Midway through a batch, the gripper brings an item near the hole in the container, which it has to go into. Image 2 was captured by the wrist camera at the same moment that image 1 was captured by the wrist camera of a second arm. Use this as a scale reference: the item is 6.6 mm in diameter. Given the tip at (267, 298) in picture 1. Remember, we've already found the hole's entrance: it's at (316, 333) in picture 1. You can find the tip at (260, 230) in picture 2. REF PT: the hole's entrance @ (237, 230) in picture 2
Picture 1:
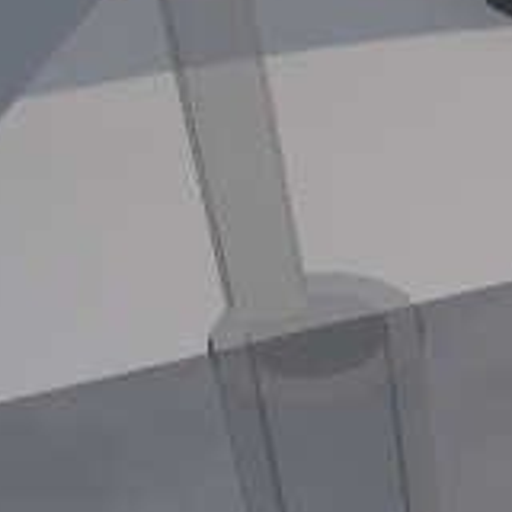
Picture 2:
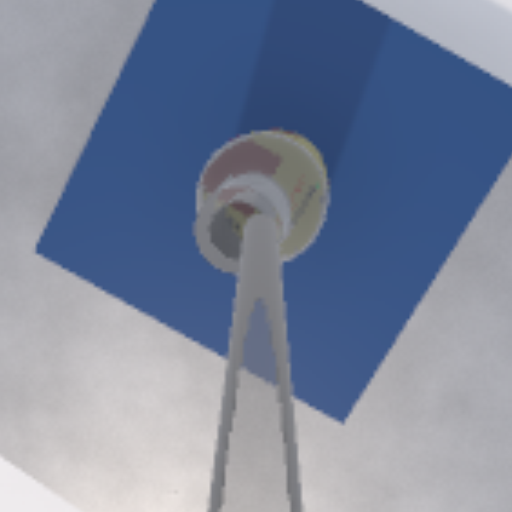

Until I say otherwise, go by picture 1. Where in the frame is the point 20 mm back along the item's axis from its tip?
(220, 68)

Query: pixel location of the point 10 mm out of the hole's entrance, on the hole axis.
(300, 231)

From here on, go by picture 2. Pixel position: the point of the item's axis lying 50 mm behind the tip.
(259, 292)

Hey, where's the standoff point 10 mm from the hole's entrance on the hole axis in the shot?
(232, 237)

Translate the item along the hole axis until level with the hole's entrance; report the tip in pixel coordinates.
(261, 229)

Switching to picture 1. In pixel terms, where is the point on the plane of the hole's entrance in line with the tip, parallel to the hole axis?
(270, 317)

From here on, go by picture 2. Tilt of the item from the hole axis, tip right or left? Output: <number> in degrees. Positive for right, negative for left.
-4

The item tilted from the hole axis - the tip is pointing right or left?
Left

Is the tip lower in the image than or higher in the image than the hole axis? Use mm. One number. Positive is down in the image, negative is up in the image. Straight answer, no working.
0

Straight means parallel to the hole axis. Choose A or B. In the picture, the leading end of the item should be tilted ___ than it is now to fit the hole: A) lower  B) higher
A

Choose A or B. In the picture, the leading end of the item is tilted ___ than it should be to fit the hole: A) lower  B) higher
B

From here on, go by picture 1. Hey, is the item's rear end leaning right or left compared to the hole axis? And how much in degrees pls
Left, 1°
